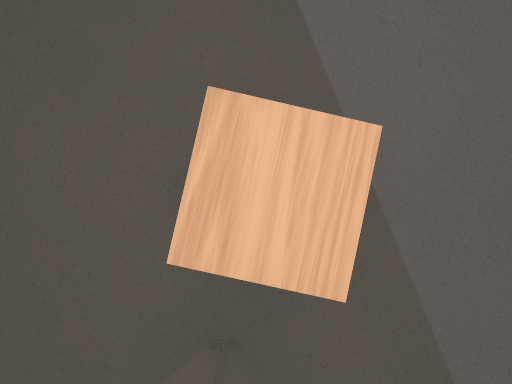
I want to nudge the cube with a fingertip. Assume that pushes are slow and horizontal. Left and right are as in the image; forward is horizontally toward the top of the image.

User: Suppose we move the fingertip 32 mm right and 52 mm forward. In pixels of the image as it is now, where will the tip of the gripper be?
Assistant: (300, 223)

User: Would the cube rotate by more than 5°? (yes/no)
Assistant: yes

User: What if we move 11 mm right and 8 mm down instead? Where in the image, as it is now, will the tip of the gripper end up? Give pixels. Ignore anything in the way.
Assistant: (251, 338)

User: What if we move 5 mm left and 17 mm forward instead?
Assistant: (214, 307)

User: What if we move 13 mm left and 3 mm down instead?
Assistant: (194, 344)

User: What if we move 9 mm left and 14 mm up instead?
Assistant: (197, 369)
